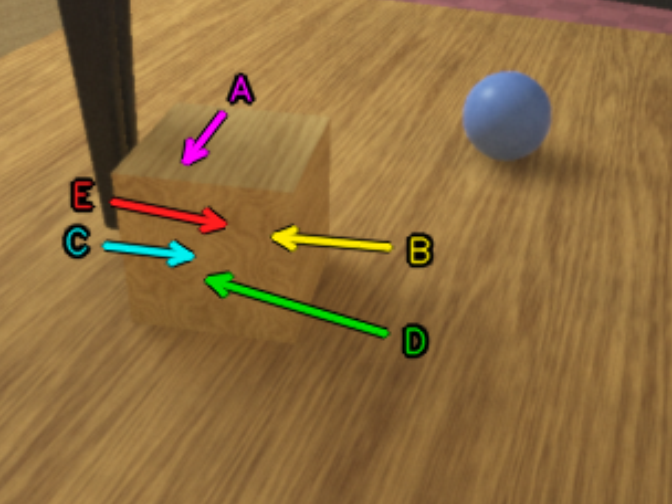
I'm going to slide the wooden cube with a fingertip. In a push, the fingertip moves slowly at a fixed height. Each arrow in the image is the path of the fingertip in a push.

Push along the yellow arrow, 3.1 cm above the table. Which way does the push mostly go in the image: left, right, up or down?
left

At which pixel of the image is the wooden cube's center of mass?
[232, 217]

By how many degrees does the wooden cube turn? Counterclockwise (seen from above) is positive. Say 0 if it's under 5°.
-8
